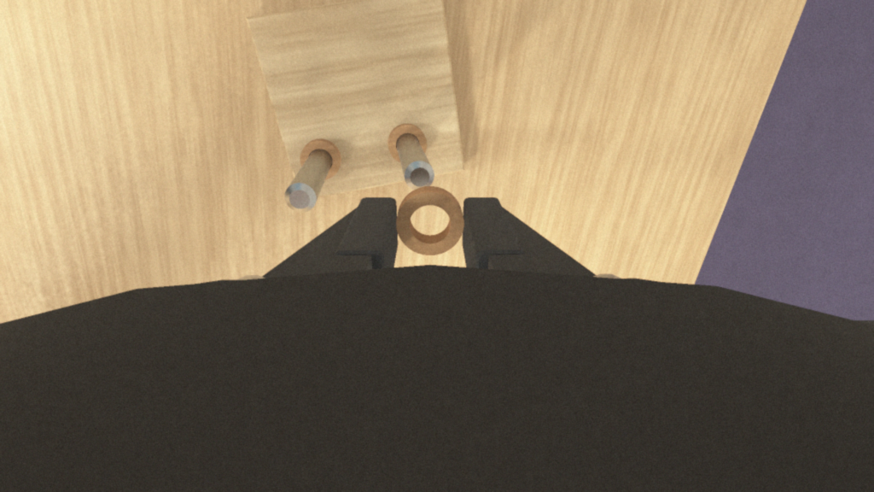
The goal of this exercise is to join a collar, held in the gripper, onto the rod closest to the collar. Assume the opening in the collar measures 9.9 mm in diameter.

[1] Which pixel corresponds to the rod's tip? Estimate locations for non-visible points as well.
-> (419, 177)

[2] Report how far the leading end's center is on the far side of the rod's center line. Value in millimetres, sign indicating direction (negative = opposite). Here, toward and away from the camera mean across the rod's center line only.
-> 3.2

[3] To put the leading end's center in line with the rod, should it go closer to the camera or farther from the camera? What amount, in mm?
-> closer, 3.2 mm

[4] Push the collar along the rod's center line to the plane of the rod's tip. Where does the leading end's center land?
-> (419, 187)

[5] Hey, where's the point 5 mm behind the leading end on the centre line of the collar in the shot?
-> (430, 224)

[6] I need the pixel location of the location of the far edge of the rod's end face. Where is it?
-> (423, 186)

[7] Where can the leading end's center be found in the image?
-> (430, 217)

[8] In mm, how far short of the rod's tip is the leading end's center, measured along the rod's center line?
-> 26.1 mm

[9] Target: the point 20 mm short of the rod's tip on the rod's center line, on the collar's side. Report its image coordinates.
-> (427, 196)

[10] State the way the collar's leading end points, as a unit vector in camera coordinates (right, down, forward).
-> [-0.02, -0.40, 0.91]

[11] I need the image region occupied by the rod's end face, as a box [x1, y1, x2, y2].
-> [410, 167, 429, 186]
